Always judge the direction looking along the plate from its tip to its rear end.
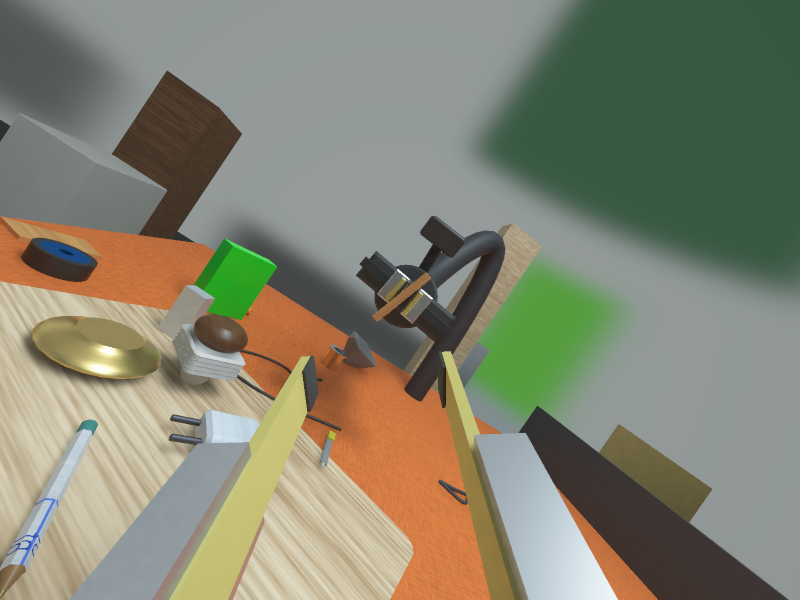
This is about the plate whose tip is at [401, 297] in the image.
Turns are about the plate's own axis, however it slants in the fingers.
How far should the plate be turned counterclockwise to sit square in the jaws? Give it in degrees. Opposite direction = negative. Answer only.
11
